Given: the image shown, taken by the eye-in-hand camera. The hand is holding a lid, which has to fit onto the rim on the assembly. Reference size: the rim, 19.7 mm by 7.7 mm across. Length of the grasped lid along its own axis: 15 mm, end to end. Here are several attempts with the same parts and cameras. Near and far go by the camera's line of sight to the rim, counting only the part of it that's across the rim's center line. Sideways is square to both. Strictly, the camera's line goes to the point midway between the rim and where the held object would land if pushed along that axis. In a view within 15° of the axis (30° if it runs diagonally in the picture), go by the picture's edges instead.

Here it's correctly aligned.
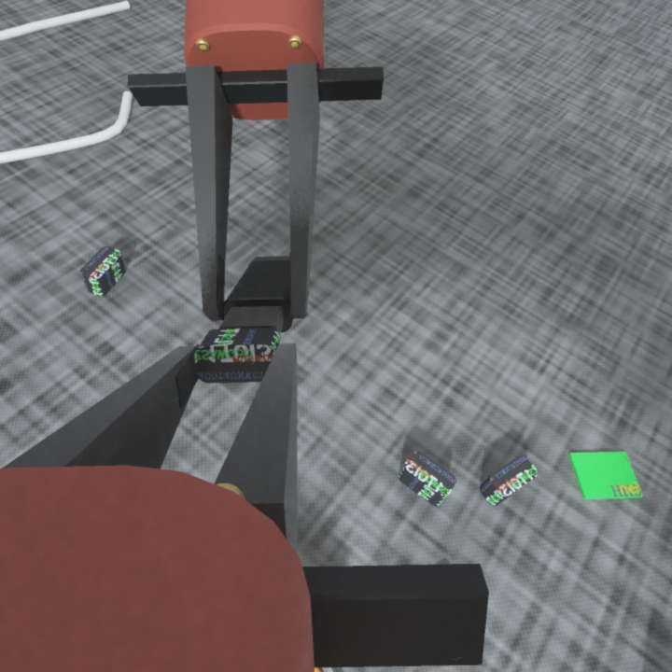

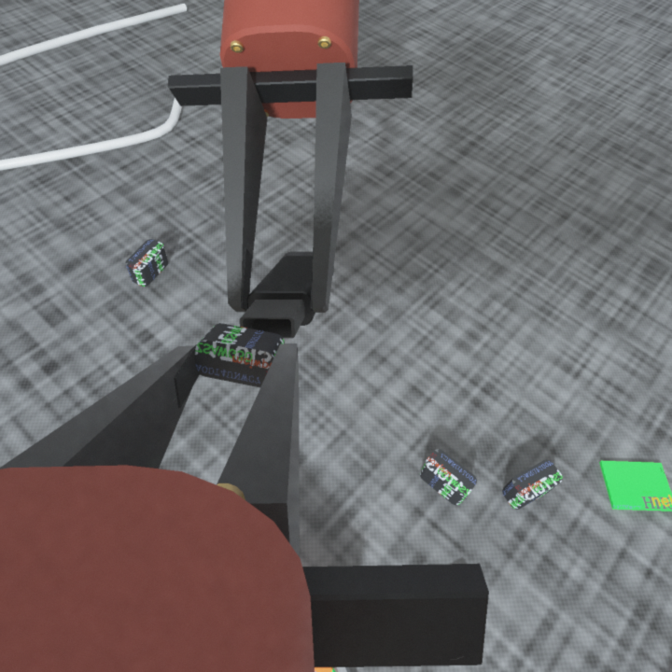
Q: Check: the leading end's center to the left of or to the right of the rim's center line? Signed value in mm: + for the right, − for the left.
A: -2.8

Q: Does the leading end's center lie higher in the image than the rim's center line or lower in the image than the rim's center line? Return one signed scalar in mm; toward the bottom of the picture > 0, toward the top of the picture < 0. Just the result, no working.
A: 0.2

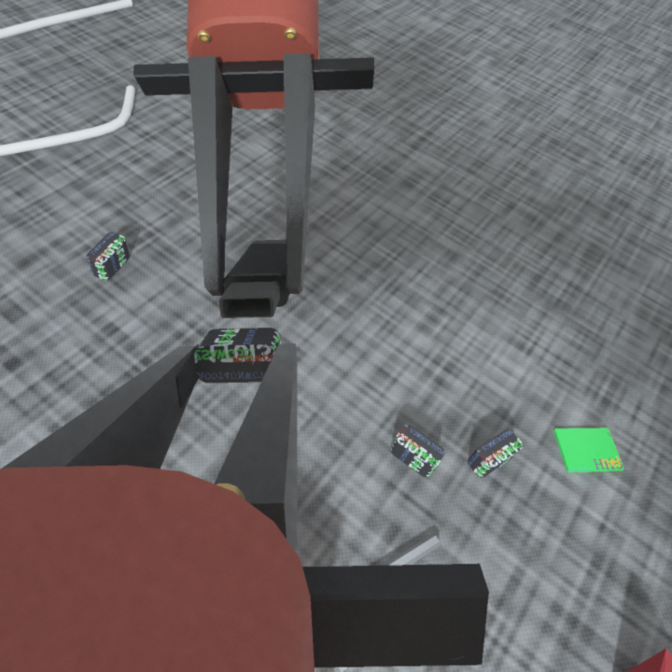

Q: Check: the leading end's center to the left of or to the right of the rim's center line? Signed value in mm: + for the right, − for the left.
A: 4.8

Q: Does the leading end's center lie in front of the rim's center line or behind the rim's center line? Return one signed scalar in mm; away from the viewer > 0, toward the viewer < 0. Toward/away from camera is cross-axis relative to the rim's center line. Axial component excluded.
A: 3.4

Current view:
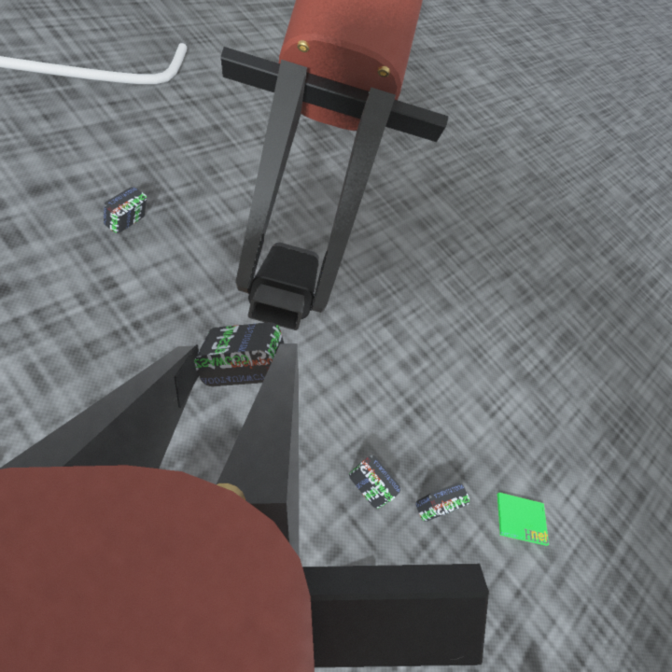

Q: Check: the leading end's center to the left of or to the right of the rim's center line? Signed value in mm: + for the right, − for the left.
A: -5.9

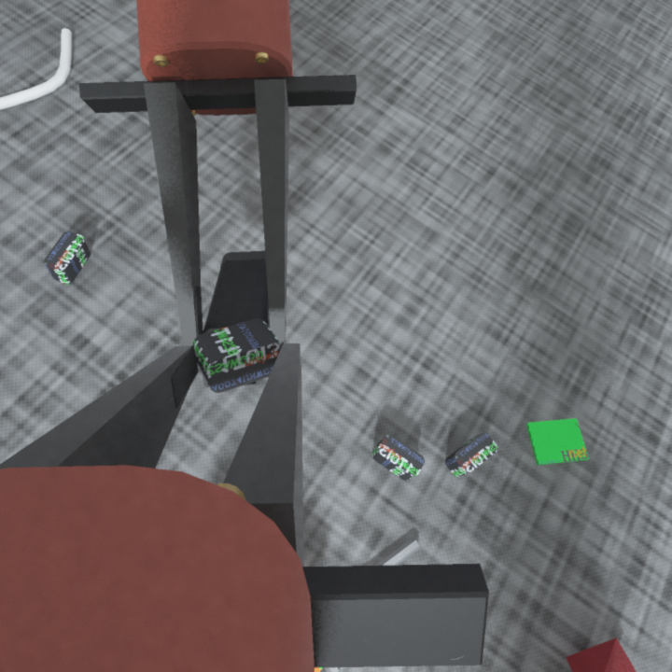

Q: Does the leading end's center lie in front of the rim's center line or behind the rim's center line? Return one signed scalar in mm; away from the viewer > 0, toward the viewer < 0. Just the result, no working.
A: -20.2

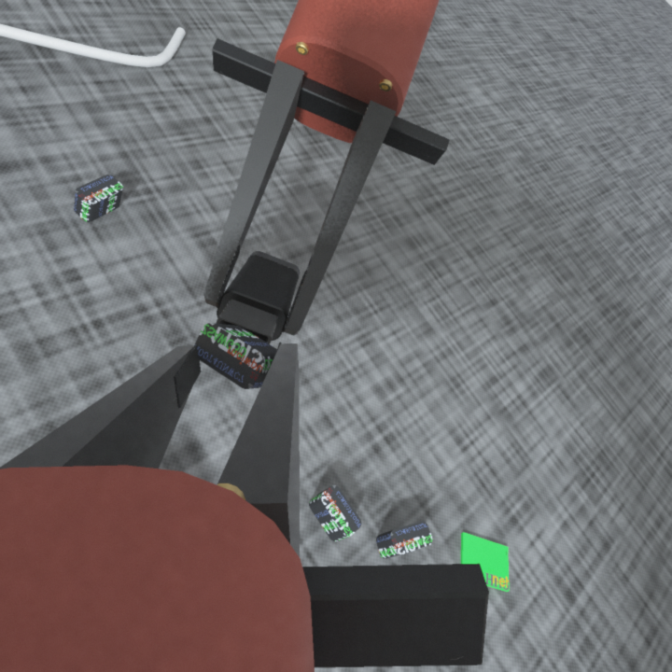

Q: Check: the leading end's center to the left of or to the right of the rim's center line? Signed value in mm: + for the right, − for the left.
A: 6.0

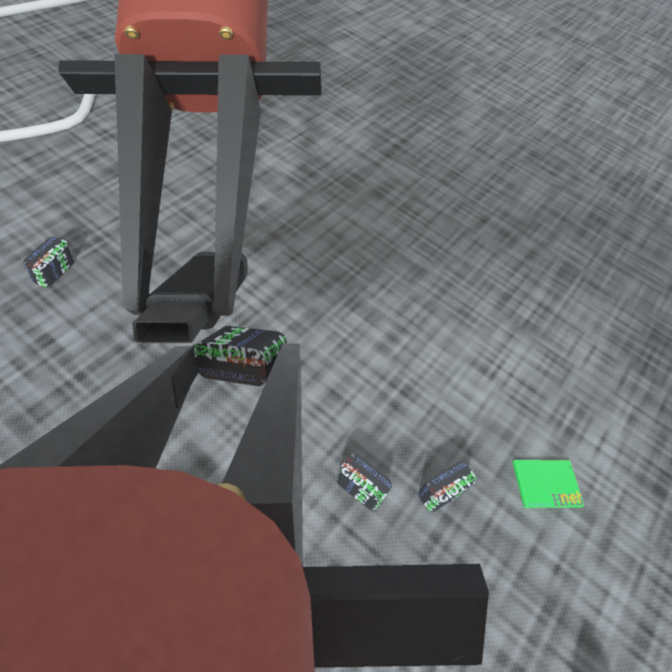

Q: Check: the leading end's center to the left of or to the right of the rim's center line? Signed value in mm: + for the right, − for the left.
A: 31.0

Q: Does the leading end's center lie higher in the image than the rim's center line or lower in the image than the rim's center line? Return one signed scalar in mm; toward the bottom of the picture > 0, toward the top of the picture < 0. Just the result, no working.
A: 2.7
